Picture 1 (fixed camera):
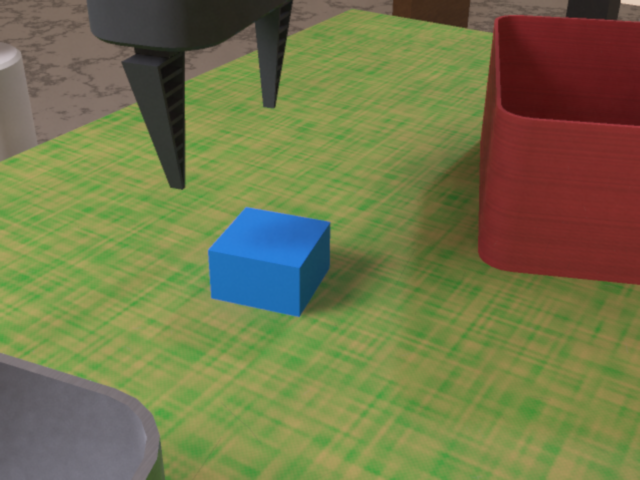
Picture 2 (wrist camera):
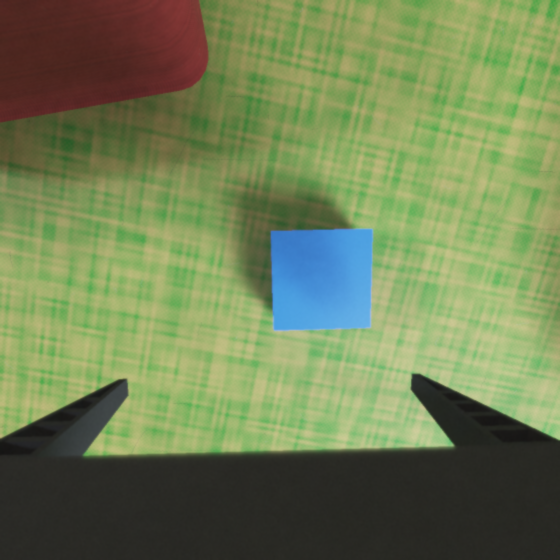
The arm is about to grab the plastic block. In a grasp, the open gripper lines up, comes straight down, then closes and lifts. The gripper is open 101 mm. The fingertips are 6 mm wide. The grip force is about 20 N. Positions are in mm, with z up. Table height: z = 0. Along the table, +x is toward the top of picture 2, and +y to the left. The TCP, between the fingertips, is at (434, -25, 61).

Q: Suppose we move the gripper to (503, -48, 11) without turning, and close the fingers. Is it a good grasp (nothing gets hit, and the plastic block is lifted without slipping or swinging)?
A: No

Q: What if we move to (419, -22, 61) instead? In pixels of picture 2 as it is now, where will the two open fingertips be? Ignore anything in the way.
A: (122, 426) and (399, 420)

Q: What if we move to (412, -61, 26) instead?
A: (239, 391) and (447, 387)
